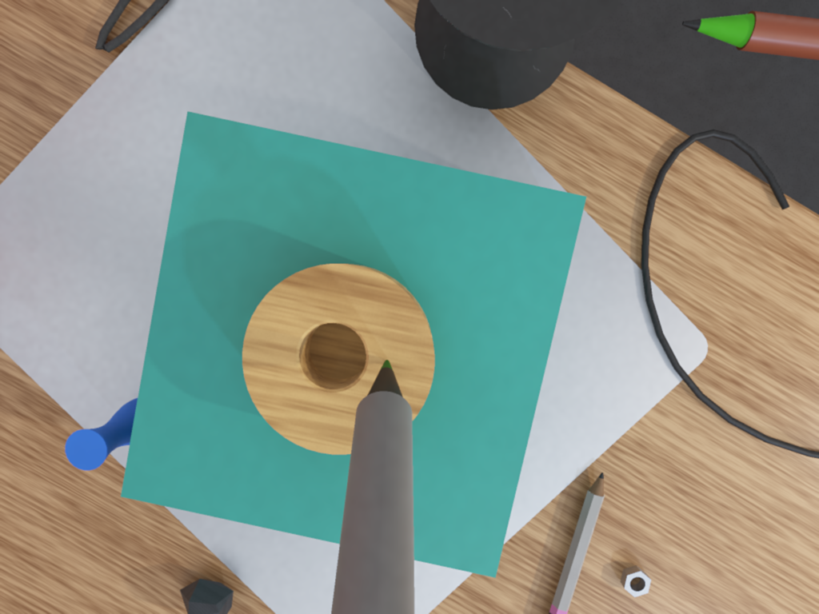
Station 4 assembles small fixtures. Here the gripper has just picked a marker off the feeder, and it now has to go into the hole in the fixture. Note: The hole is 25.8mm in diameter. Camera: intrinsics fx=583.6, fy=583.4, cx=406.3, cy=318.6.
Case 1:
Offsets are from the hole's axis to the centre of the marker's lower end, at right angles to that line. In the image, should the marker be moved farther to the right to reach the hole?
No
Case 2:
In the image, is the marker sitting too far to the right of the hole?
Yes
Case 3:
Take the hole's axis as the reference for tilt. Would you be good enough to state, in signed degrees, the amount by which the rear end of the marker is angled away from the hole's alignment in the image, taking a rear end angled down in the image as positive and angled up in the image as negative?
+23°
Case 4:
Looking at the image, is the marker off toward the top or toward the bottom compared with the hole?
It's off toward the bottom of the image.
